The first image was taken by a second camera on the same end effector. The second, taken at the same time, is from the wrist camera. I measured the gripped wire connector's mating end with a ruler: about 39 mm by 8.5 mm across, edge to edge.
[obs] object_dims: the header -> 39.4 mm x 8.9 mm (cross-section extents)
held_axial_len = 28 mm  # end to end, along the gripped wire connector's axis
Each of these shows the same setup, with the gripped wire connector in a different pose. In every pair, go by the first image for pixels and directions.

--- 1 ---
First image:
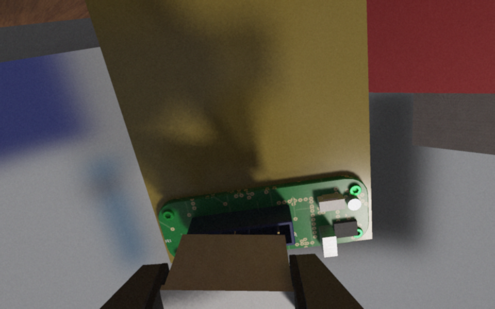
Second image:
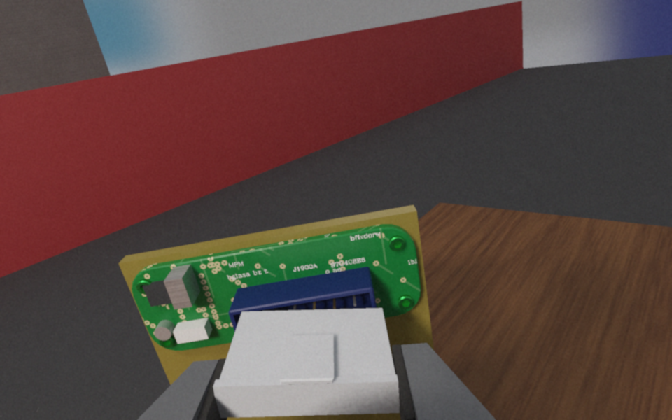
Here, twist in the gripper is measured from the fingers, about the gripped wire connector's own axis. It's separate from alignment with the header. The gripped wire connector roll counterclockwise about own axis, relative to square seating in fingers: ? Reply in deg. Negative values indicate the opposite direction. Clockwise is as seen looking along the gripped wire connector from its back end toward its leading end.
-5
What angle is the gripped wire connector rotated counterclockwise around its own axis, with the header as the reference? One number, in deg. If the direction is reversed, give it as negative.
-9
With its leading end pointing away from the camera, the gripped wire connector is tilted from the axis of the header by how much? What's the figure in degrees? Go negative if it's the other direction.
0
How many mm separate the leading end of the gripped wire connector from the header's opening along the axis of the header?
2.3 mm

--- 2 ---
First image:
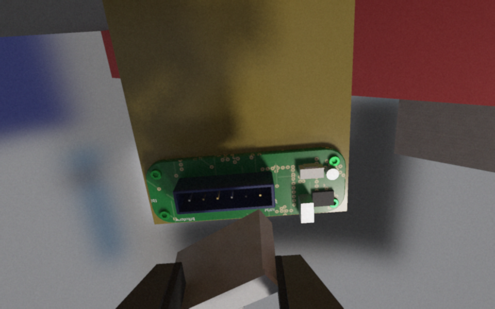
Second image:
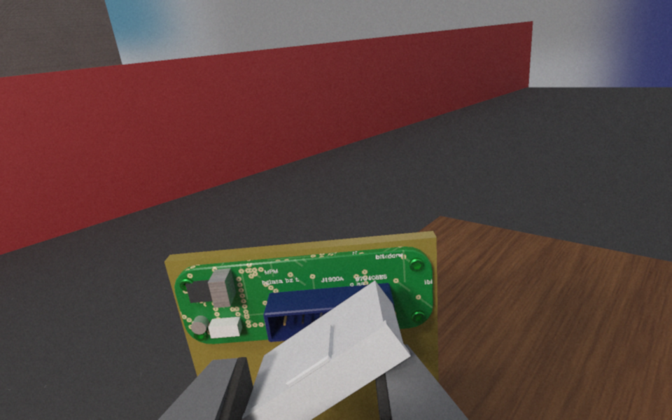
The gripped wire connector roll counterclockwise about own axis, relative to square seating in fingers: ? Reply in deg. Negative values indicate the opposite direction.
30
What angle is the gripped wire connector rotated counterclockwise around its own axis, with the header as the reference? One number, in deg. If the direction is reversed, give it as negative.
30
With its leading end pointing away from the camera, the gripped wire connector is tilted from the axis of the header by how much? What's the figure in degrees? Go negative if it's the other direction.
-11
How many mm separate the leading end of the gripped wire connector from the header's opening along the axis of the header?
14.0 mm
